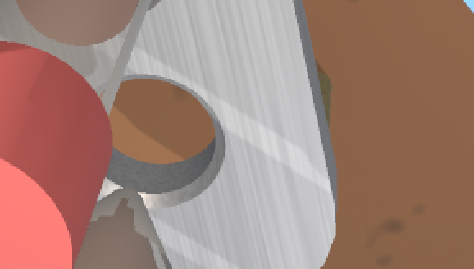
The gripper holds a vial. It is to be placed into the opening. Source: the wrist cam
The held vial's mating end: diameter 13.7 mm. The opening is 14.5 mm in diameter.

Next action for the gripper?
It's lined up and straight, so guide it straight in.
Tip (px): [125, 202]
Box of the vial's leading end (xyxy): [108, 187, 143, 216]
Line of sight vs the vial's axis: 37.2°
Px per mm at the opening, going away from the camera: 7.9
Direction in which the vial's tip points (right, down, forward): [0.01, -0.36, 0.93]
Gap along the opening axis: 11 mm
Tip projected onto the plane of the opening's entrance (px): [144, 141]
